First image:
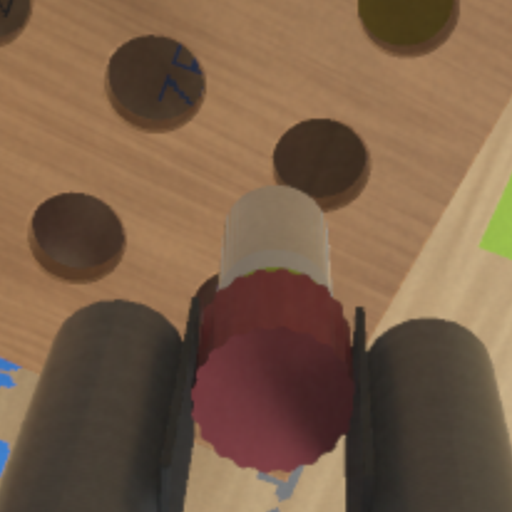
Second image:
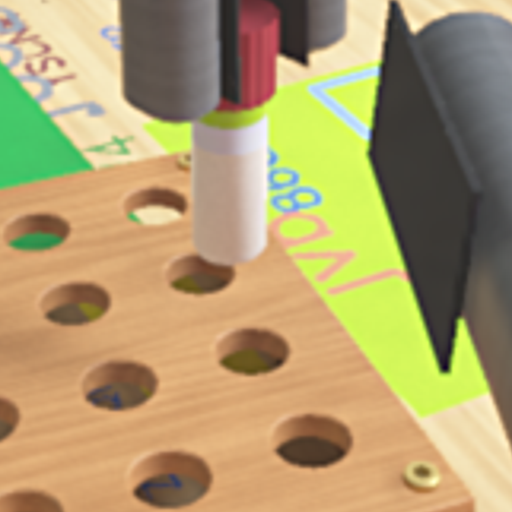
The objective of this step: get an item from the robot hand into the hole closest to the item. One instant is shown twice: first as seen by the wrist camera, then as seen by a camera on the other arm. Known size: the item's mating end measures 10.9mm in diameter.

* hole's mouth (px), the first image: [320, 164]
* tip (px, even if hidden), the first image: [275, 230]
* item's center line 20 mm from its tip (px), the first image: [274, 308]
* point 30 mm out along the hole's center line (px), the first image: [323, 261]
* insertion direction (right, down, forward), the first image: [-0.06, -0.35, 0.94]
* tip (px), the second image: [228, 245]
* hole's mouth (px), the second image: [250, 350]
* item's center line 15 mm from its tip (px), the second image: [229, 158]
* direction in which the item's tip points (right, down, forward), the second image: [0.02, 0.93, 0.37]
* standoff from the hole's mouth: 21.7 mm
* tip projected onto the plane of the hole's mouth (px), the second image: [229, 365]
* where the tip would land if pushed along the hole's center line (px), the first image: [278, 163]
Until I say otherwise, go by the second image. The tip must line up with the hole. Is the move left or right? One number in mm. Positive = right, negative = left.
3.3
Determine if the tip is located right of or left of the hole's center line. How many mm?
3.3 mm left
